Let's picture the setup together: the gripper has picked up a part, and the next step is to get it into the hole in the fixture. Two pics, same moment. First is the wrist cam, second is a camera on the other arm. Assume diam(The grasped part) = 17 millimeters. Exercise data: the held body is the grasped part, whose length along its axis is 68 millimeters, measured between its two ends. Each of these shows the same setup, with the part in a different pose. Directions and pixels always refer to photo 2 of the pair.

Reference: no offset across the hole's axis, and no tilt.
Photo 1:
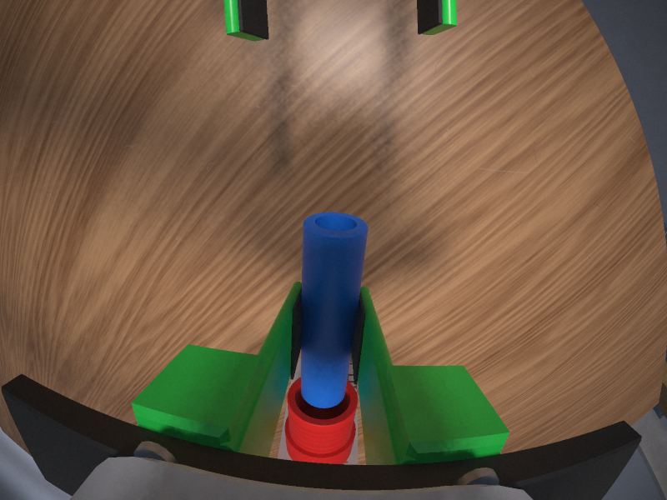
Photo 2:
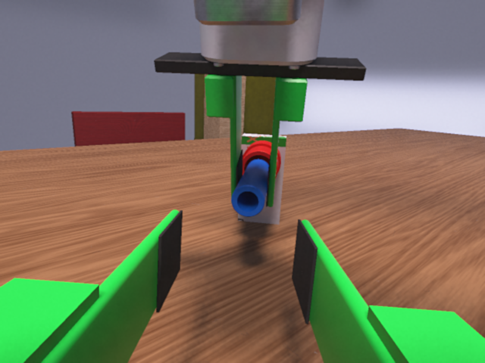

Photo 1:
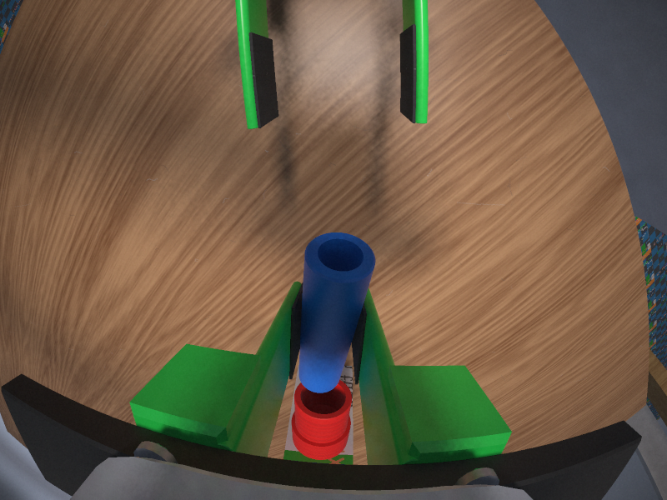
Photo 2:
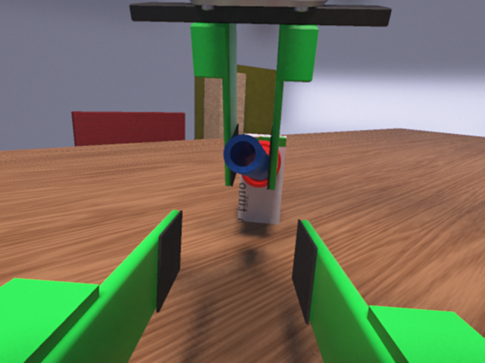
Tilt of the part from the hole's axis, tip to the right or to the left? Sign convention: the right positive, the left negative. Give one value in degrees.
2
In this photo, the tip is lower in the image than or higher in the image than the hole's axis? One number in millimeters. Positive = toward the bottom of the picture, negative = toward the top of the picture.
-8
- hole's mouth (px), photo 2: (258, 169)
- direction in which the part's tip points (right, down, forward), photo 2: [0.16, 0.03, 0.99]

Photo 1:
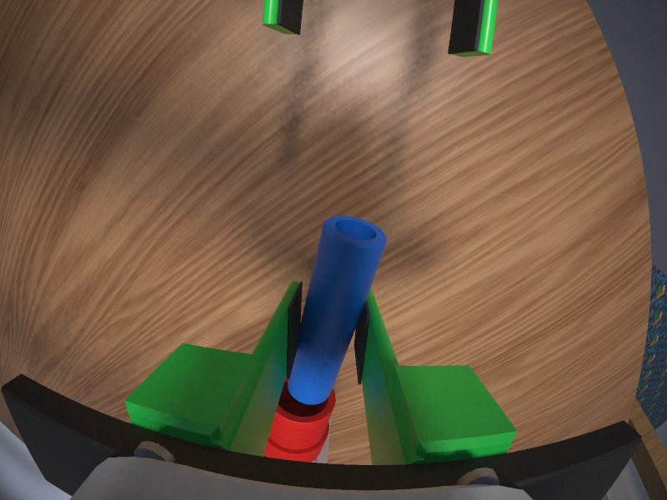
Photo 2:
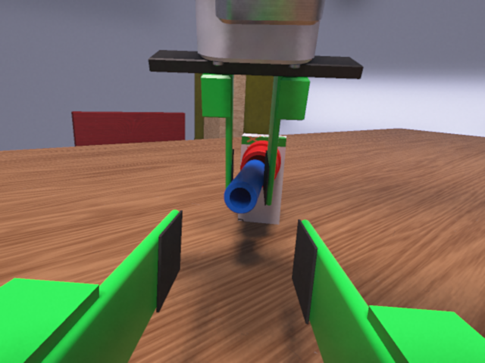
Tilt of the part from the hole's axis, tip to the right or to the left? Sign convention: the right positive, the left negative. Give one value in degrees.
1
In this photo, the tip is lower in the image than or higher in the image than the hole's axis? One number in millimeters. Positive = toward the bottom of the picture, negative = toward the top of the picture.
0
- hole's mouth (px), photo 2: (258, 169)
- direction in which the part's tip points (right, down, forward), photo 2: [0.15, -0.22, 0.96]

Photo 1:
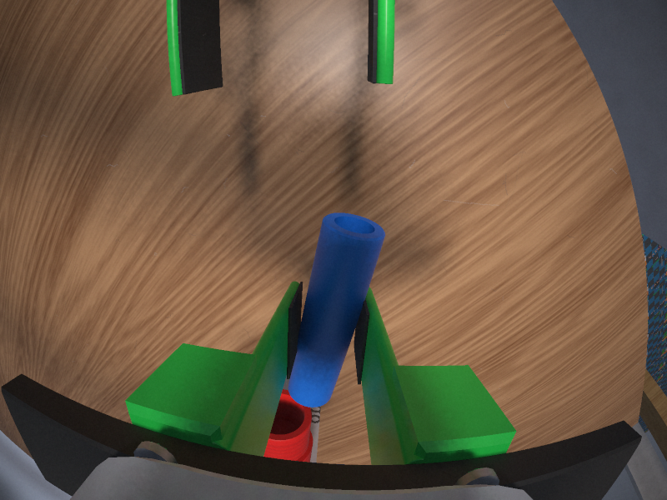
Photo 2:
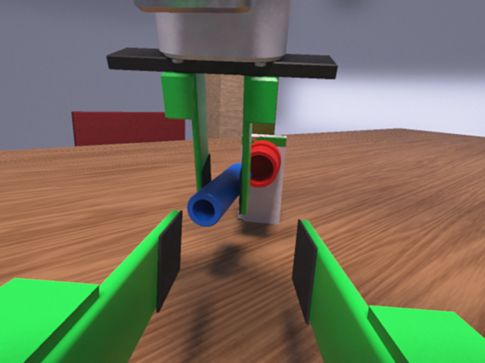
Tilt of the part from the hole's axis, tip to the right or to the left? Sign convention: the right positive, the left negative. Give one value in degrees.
6
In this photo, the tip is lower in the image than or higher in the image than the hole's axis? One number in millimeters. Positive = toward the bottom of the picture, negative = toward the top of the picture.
0
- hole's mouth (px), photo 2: (258, 169)
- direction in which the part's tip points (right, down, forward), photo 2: [0.23, -0.26, 0.94]
